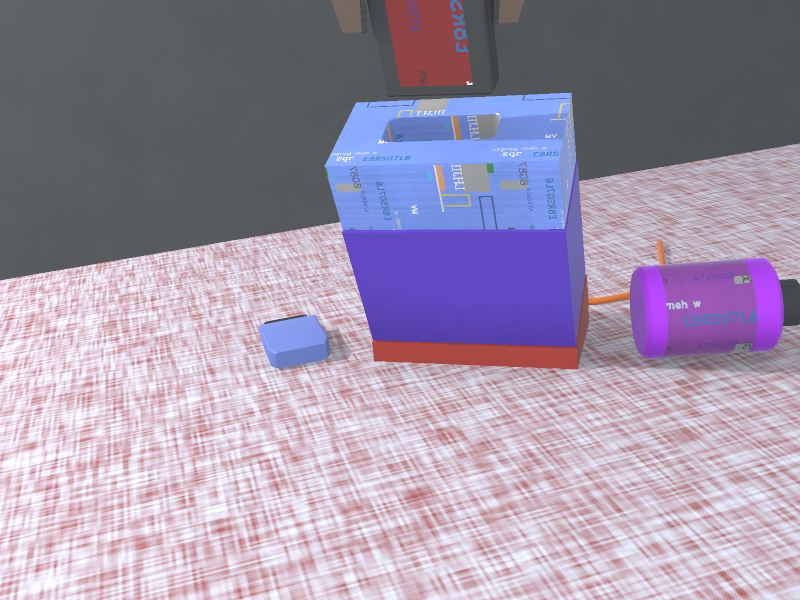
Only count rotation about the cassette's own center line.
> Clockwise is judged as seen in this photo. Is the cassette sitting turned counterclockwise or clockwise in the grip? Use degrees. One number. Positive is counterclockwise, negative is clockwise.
-19
